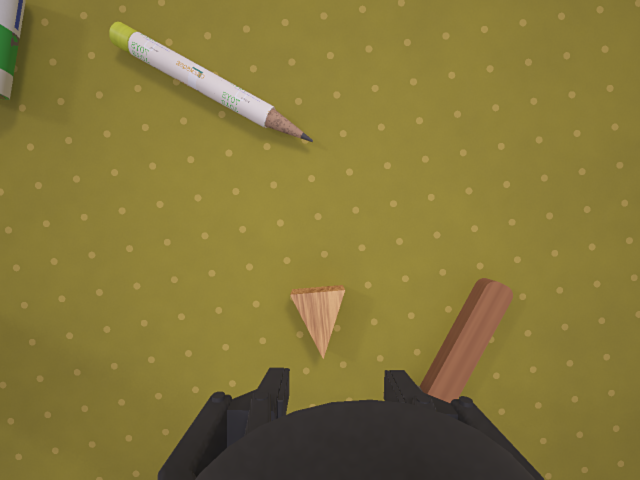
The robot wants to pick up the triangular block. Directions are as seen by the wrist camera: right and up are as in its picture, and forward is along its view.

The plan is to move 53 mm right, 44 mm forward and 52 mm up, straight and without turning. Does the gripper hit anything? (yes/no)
no
